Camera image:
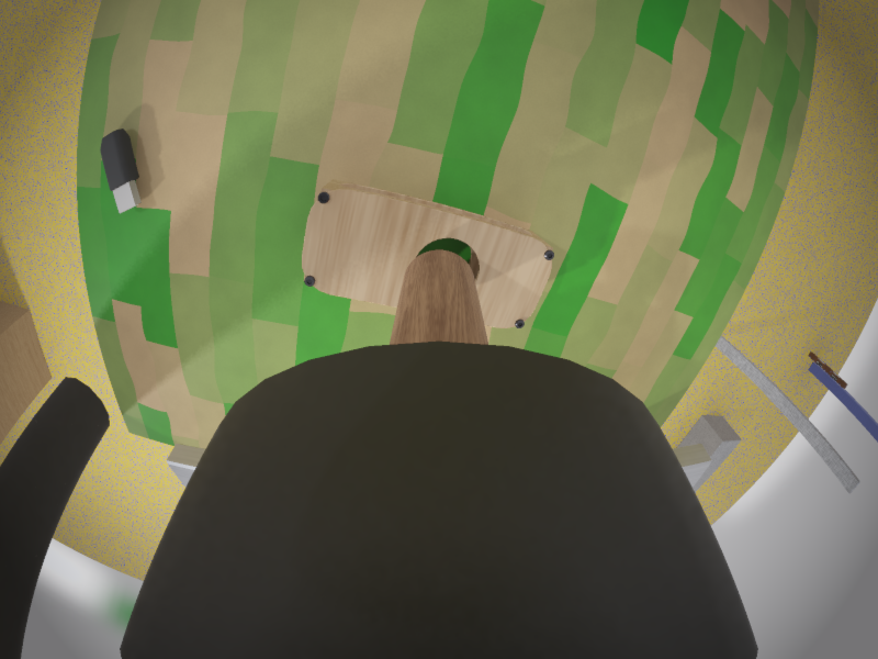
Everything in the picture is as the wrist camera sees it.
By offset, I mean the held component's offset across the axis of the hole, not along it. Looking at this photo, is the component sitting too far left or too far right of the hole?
It's sitting too far left.
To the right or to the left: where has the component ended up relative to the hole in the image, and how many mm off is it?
To the left, 5 mm
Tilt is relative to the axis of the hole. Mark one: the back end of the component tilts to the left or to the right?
left
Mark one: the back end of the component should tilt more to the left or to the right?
right
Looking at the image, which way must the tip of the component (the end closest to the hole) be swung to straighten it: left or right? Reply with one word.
left
